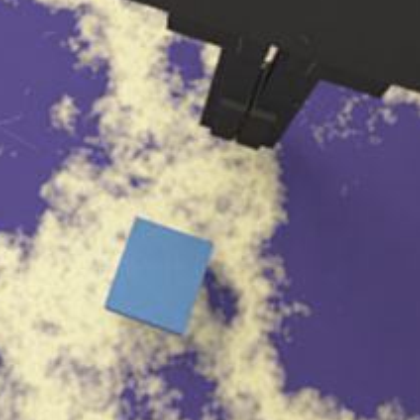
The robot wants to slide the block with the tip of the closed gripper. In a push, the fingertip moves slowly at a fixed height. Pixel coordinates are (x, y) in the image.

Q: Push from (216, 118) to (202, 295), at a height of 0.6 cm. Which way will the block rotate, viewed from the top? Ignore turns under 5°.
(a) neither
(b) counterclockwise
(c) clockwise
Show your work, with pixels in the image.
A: In the image, it goes mostly down.
The center of mass is at (158, 277).
The push's line passes right of the center of mass.
Pushing down, right of the center of mass, turns it clockwise.
Answer: c
